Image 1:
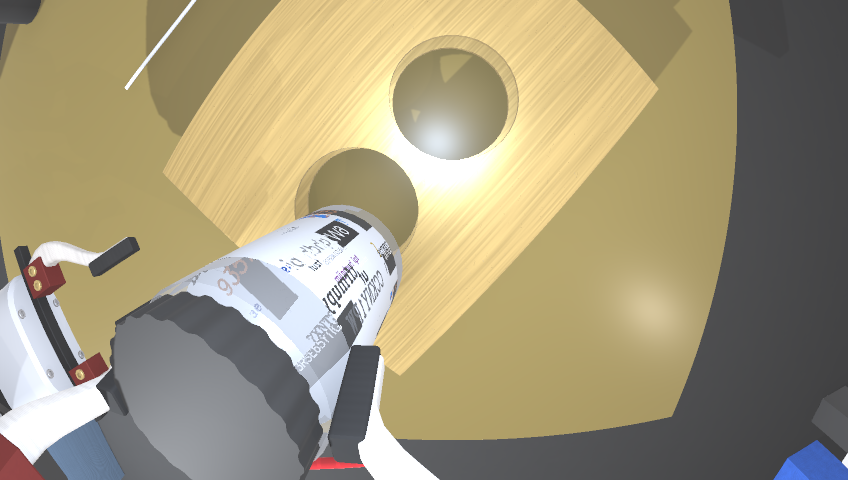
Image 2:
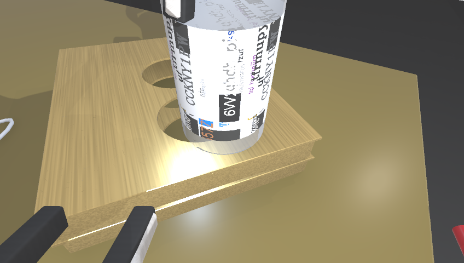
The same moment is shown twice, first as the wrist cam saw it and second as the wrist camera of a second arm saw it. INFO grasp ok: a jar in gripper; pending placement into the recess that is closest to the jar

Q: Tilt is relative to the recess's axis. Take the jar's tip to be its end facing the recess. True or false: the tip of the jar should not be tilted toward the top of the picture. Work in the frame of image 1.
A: True
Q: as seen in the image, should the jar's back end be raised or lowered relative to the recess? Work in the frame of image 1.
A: it should be raised.
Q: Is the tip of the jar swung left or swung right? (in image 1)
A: It's swung right.
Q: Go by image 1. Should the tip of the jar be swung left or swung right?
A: It should be swung left.
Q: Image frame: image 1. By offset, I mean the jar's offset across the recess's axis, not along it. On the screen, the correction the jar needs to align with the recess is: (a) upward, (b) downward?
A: (a) upward
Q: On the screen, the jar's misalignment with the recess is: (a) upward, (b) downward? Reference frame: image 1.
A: (b) downward
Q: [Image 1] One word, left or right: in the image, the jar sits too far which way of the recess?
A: left
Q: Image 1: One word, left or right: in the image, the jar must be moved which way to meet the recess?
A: right
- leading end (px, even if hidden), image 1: (344, 262)
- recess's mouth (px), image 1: (354, 211)
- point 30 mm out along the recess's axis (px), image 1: (340, 222)
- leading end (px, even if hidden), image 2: (223, 123)
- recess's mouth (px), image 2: (197, 114)
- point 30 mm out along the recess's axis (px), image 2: (195, 79)
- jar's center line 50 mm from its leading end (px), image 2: (223, 61)
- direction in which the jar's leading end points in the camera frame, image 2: [-0.03, 0.66, 0.75]
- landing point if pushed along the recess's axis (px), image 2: (223, 128)
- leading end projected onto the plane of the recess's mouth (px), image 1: (346, 260)
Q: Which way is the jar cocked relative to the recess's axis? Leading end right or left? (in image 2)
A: right
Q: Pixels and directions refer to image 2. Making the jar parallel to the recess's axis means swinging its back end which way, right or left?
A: right
